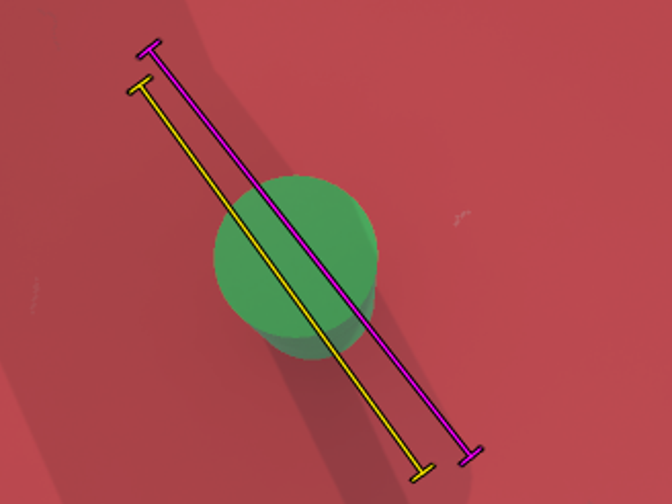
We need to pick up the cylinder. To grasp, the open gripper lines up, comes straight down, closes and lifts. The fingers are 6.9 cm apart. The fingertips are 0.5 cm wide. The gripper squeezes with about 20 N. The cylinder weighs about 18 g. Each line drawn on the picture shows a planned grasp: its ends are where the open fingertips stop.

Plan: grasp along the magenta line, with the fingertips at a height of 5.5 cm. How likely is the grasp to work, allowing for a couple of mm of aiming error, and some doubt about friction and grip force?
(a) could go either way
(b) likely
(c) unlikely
c
